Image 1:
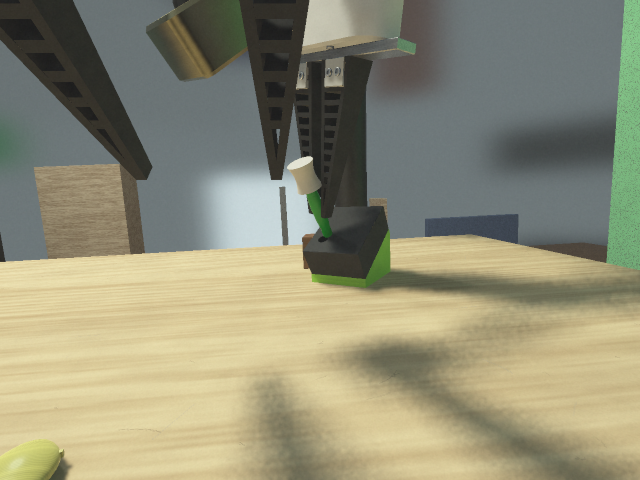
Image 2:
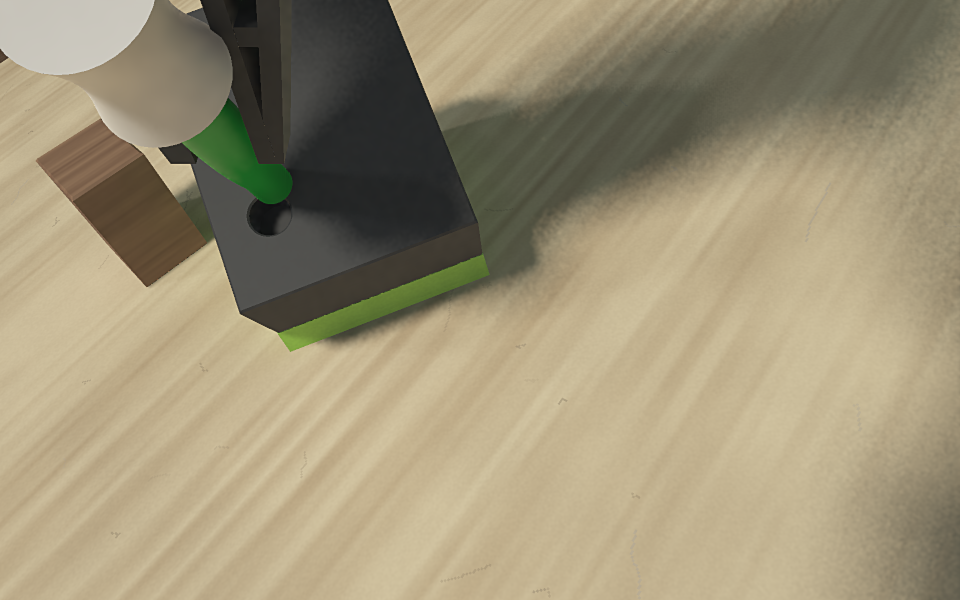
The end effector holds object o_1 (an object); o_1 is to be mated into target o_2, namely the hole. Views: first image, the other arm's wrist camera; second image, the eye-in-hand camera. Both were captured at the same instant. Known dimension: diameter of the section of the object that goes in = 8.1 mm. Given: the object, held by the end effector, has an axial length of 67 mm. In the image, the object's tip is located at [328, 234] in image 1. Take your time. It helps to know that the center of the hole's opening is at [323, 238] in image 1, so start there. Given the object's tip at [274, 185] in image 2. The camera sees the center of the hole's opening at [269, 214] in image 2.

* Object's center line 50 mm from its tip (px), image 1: [307, 182]
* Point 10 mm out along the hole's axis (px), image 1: [319, 229]
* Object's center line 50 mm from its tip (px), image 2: [145, 63]
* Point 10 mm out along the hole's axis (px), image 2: [253, 198]
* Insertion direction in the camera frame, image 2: [0.04, 0.19, 0.98]
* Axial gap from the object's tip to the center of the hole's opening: 0.3 mm
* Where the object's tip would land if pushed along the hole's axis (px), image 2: [274, 186]
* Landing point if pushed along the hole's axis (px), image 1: [328, 235]
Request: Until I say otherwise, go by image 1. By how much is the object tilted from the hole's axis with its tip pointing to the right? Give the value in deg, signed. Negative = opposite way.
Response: 2
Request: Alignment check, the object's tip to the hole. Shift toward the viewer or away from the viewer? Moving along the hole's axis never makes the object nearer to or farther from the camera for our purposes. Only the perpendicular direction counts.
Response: Toward
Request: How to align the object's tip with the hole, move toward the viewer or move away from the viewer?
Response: Toward
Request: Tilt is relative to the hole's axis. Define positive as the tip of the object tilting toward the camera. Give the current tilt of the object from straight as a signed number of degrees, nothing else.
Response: 2
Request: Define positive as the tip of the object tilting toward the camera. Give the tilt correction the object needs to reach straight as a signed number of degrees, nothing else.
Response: -2
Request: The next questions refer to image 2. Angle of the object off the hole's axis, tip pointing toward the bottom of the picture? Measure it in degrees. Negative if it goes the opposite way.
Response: 0
